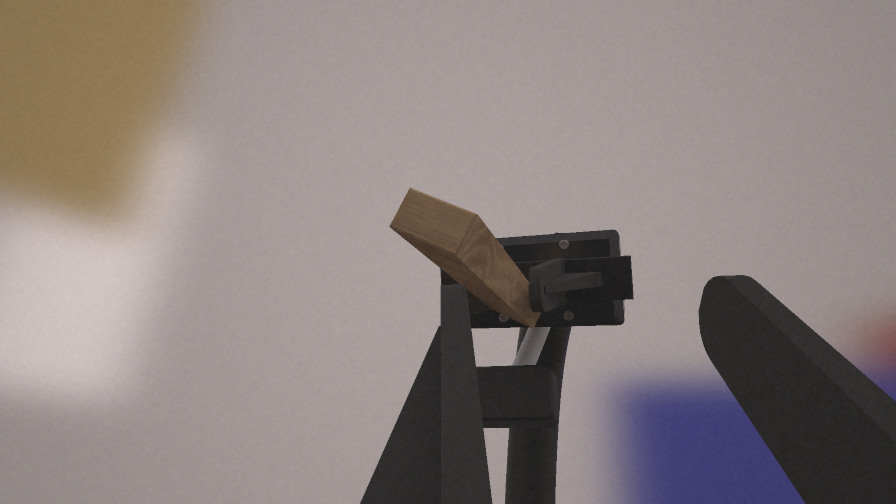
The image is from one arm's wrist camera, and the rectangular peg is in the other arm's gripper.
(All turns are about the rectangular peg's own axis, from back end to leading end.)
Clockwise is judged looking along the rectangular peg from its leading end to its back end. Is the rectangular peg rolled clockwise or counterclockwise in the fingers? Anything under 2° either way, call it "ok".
clockwise
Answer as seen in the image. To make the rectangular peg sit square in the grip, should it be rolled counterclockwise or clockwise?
counterclockwise
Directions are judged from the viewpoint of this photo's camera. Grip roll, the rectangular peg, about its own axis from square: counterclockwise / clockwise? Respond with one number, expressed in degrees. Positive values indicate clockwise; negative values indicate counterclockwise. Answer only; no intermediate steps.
26.5
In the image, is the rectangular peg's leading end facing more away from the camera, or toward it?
toward
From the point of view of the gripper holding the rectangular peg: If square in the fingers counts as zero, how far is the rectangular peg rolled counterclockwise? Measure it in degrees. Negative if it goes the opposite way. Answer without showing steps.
26.5
